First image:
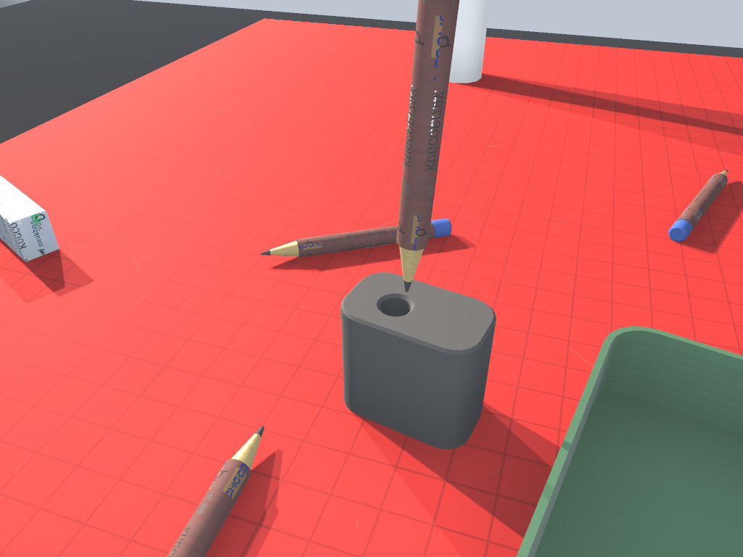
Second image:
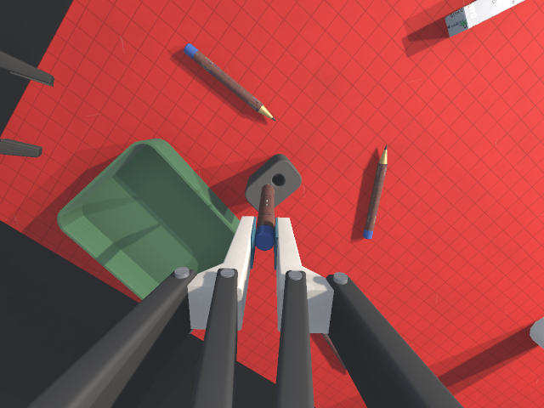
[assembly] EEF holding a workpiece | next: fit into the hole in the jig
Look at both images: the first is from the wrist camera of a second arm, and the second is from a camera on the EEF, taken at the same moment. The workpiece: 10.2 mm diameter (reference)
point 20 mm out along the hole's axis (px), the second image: (279,185)
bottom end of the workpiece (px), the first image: (406,291)
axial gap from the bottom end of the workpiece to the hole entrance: 12.8 mm
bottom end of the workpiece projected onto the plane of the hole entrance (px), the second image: (267,180)
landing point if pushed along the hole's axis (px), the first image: (405,320)
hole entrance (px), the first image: (395,304)
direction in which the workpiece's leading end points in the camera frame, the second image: [0.01, -0.32, 0.95]
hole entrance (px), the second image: (278,180)

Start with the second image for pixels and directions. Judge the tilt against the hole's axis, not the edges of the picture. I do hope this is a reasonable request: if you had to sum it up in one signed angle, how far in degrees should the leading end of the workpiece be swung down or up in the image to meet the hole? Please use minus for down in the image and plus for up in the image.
-2°

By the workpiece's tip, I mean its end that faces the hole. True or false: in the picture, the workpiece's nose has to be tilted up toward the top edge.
False

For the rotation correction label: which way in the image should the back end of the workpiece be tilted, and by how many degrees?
Right, 2°

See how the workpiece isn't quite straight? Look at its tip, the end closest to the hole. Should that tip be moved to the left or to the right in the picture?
Left
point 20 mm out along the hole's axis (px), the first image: (396,259)

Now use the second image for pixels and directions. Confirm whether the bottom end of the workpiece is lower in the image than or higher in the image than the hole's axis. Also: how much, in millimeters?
higher, 0.1 mm
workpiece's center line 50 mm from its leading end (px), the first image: (421,156)
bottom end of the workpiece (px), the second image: (268,183)
